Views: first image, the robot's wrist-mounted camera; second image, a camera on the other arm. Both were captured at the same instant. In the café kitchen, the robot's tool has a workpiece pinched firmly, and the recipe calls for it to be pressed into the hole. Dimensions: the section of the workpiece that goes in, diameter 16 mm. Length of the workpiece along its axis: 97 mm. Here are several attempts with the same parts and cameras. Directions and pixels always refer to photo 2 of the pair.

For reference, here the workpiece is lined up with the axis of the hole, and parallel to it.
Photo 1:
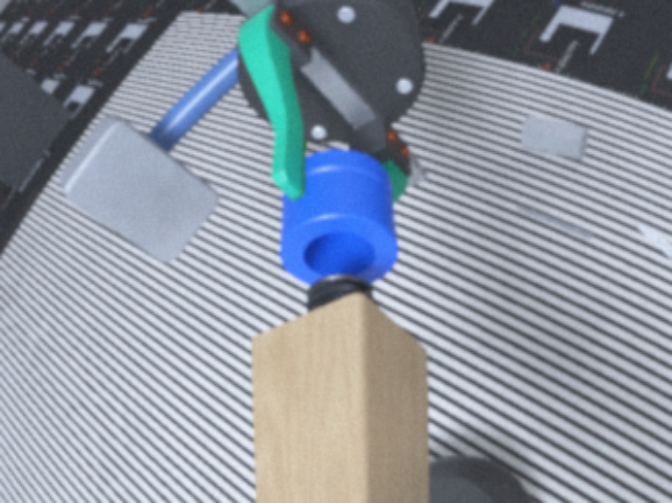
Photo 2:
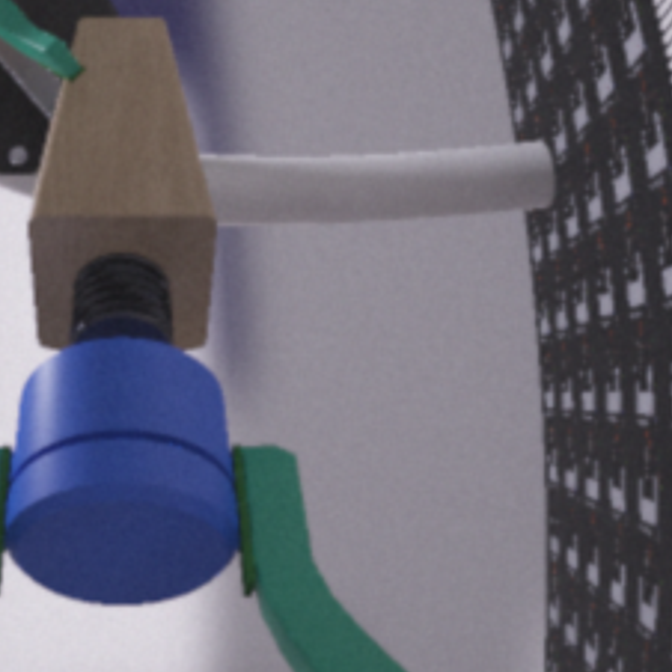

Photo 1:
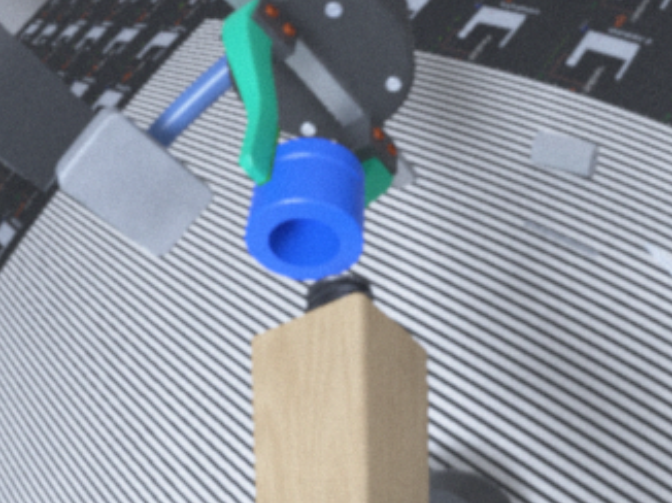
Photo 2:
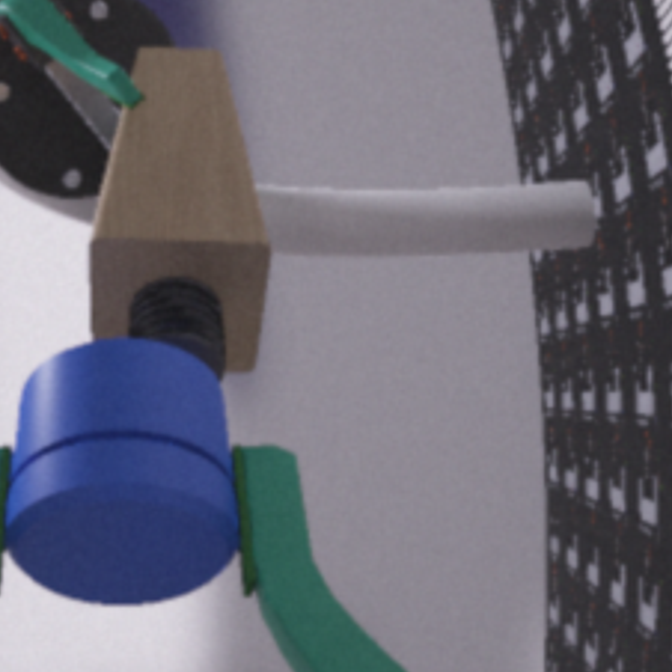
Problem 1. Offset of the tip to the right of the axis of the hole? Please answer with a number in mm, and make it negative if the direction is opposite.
8.0
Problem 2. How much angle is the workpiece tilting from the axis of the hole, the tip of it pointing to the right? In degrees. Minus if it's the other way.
-3.3
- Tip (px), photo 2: (175, 372)
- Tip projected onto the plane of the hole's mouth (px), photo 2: (179, 431)
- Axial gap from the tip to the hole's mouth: 11.8 mm

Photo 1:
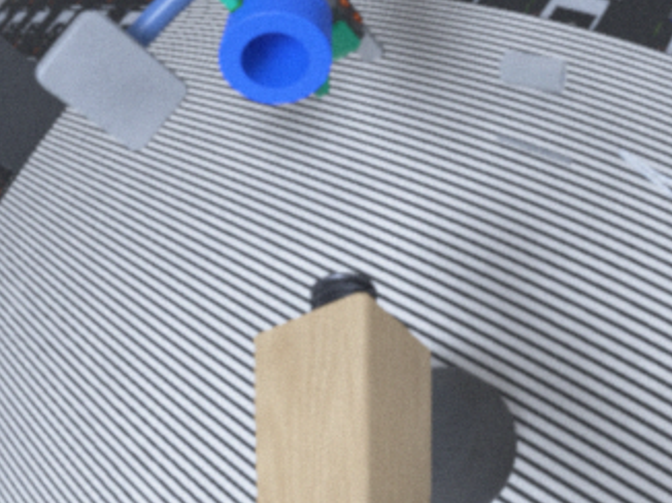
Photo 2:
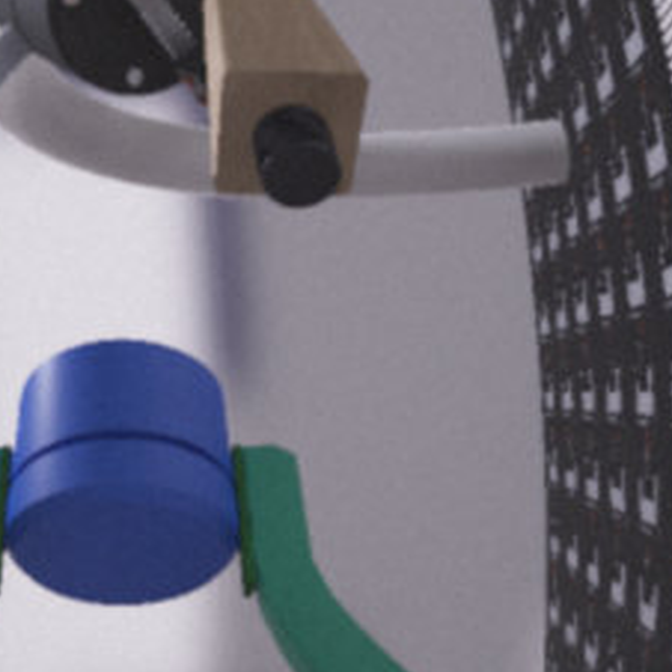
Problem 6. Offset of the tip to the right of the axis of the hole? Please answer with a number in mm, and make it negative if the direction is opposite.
33.6
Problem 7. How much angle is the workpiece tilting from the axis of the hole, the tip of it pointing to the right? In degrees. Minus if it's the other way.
-0.1
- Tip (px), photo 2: (302, 177)
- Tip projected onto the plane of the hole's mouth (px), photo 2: (360, 388)
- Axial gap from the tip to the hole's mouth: 52.1 mm

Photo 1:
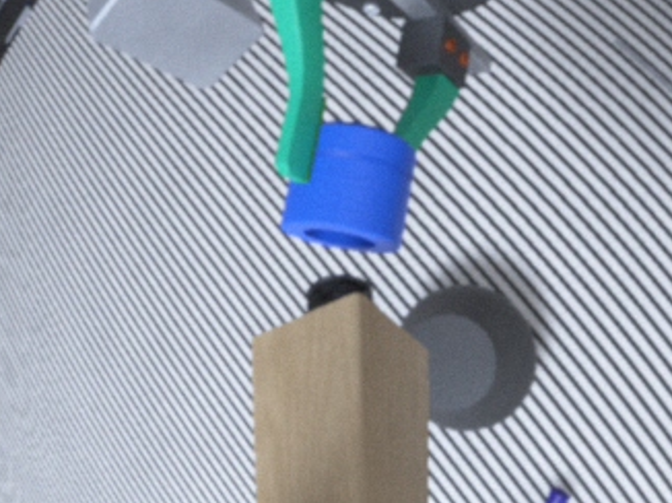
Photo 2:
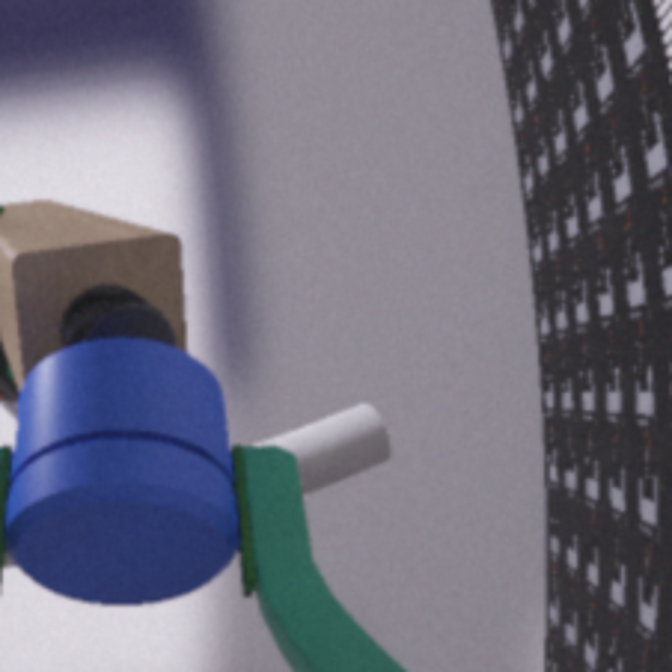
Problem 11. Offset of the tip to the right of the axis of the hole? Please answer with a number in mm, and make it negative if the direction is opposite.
1.4
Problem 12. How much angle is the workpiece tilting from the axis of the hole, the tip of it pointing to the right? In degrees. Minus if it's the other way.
17.3
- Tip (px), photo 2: (131, 353)
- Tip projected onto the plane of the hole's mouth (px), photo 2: (131, 416)
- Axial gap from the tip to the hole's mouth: 12.5 mm

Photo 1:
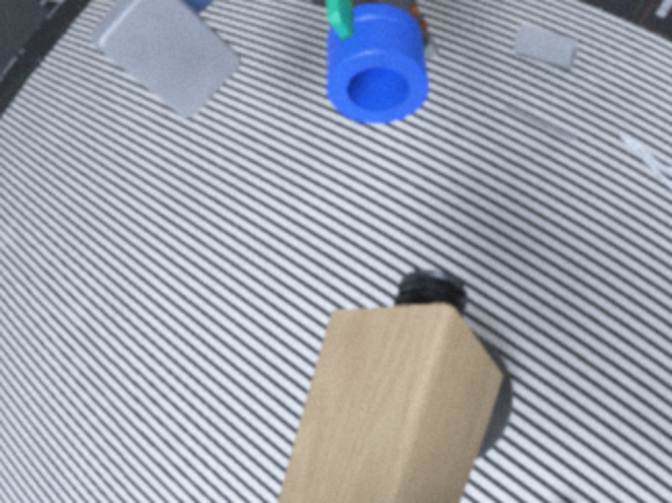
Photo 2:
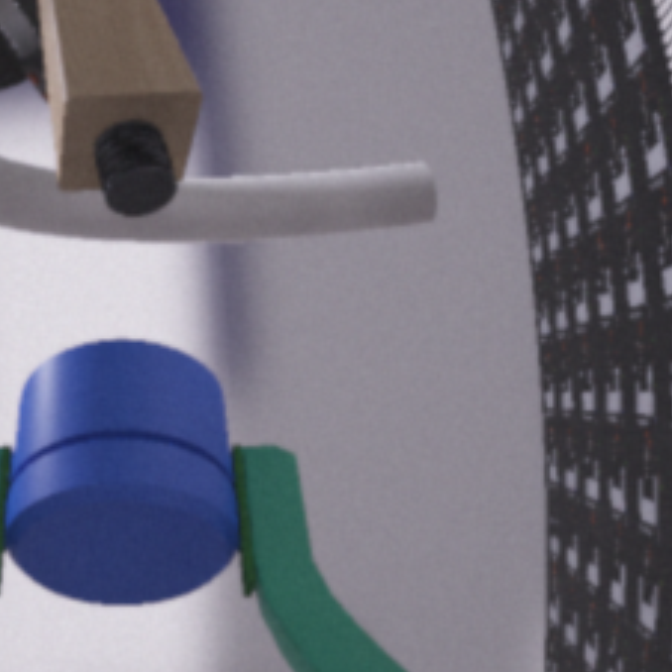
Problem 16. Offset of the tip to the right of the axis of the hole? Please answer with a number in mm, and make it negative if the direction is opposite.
3.8
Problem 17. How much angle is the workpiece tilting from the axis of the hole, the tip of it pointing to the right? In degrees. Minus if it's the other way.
10.4
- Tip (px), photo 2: (141, 194)
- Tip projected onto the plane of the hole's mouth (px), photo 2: (149, 449)
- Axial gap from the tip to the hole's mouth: 64.9 mm

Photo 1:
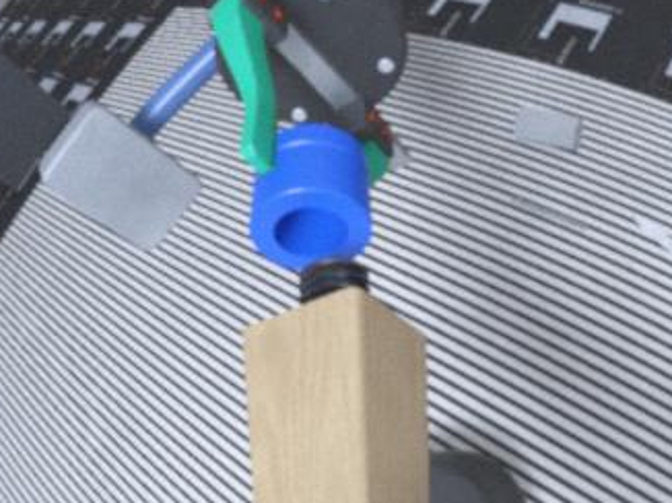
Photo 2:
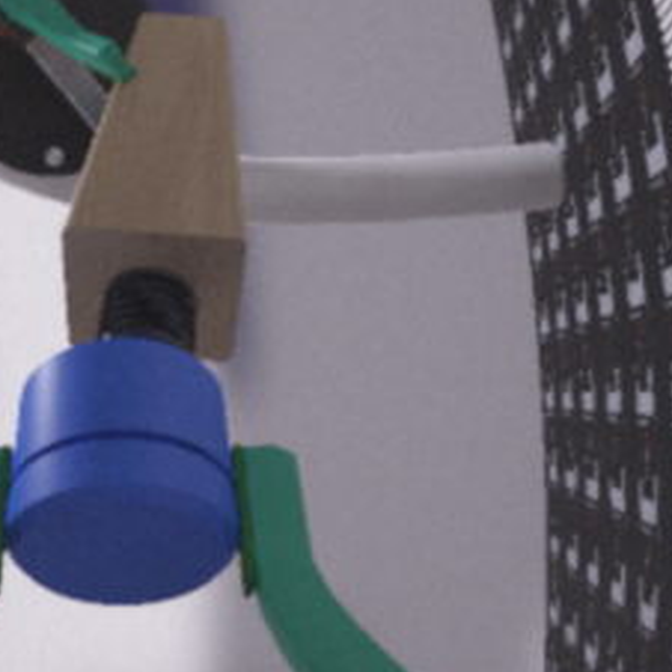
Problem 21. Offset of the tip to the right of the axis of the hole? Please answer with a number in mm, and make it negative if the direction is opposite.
3.1
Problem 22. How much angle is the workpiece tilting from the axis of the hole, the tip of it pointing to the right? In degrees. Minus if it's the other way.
-6.8
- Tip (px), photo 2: (142, 365)
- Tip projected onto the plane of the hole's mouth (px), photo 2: (143, 426)
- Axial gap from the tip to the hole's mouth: 12.1 mm
